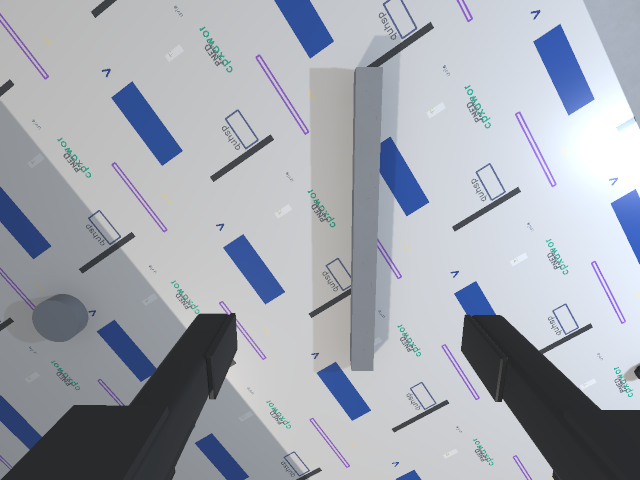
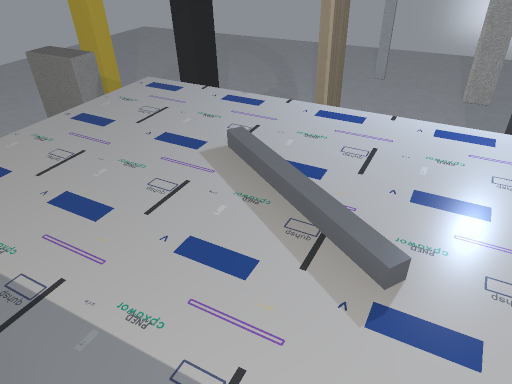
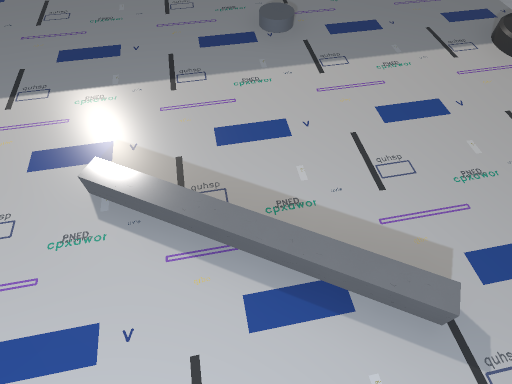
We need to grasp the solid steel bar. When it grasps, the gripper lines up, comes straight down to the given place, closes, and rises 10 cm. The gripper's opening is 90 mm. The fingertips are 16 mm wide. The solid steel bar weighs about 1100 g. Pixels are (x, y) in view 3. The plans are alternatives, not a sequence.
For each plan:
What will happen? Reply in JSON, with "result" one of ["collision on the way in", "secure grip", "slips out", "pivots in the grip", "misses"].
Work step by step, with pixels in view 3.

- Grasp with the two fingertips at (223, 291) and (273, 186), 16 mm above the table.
Way in: clear.
The fingers overlap it by 7 mm from their tips.
Width at the pads: 21 mm
Once gripped, the pads press on it head-on.
Weight: about 1100 g
Center of mass: (249, 231), 3 mm horizontally from the middle of where it's gripped
The pads can hold that.
Answer: {"result": "secure grip"}

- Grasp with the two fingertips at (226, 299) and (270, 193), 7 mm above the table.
Way in: clear.
The fingers overlap it by 16 mm from their tips.
Width at the pads: 21 mm
Once gripped, the pads press on it head-on.
Weight: about 1100 g
Center of mass: (249, 231), 2 mm horizontally from the middle of where it's gripped
The pads can hold that.
Answer: {"result": "secure grip"}
